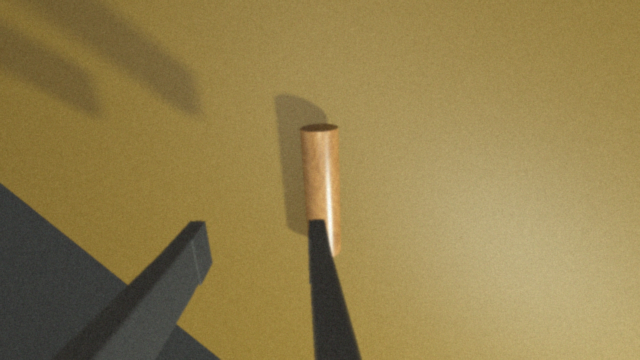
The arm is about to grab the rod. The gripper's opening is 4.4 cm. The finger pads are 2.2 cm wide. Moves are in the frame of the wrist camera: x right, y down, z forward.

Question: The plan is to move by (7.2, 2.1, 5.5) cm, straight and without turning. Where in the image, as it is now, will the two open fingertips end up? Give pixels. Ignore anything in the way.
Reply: (357, 256) and (428, 256)

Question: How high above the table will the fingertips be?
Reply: 2.7 cm

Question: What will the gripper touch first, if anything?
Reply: Nothing
